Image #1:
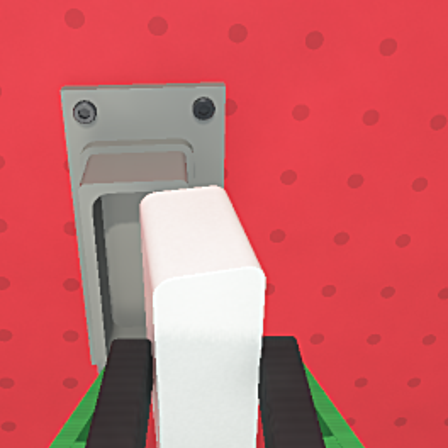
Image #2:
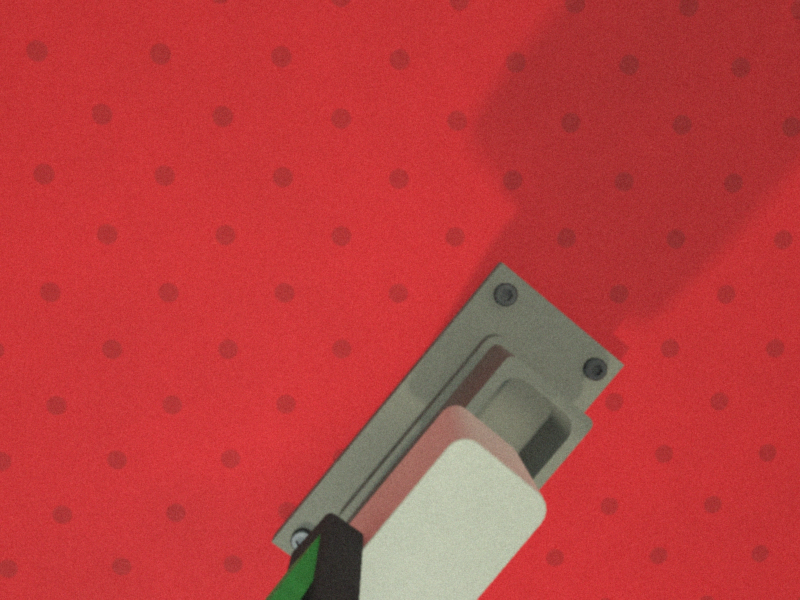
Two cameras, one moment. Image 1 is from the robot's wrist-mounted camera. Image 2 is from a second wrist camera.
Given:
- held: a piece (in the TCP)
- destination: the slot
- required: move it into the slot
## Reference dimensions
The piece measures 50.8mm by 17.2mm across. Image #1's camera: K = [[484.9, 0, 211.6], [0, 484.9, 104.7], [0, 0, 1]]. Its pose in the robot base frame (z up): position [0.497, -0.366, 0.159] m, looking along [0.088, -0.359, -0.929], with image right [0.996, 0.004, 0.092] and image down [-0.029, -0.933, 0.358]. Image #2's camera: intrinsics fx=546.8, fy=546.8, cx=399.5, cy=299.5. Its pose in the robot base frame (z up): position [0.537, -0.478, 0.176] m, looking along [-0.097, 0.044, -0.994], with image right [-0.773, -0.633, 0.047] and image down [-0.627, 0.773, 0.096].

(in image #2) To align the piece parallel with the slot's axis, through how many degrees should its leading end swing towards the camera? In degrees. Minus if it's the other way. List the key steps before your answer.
If it were straight, the piece would be seen about 29° from end-on
It's seen about 23° from end-on
Its tail end leans 29 - 23 = 6° towards the camera, so its leading end points away from the camera
Answer: 6
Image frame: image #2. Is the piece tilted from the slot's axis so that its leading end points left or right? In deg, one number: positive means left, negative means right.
-4
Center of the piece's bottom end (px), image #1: (185, 293)
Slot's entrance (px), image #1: (139, 286)
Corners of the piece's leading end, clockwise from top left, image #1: (138, 193), (227, 183), (223, 372), (149, 387)
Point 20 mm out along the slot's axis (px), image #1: (135, 355)
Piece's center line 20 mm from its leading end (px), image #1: (205, 375)
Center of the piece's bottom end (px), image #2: (403, 530)
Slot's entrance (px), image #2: (467, 491)
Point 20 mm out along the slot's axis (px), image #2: (486, 540)
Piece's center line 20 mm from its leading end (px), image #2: (398, 587)
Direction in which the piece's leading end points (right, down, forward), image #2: [0.04, -0.01, 1.00]
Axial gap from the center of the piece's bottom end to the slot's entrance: 14.2 mm
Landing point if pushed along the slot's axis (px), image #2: (399, 496)
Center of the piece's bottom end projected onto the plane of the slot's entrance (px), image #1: (183, 250)
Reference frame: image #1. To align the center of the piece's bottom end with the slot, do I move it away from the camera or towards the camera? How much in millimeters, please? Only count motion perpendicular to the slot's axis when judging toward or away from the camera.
Away, 10.4 mm
